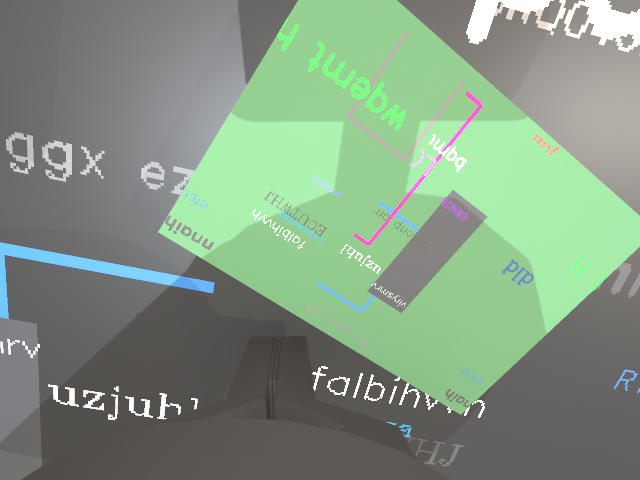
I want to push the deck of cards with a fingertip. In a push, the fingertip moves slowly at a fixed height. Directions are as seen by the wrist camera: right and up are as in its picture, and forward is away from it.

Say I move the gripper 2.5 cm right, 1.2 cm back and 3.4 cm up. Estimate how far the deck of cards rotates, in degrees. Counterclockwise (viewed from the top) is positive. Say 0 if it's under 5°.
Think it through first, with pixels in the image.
The push goes from (279, 366) to (366, 257).
In the image, it goes mostly up.
The center of mass is at (401, 219).
The push's line passes through the center of mass.
Pushing up, through the center of mass, slides it with almost no turn.
Answer: 0
